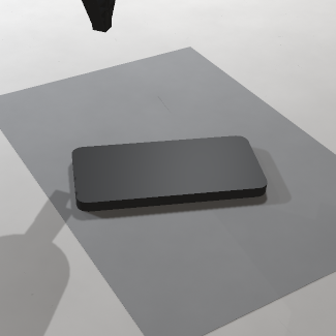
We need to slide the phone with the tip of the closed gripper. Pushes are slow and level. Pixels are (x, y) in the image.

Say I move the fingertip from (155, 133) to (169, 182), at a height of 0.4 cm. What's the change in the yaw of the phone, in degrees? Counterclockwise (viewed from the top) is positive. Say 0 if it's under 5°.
0
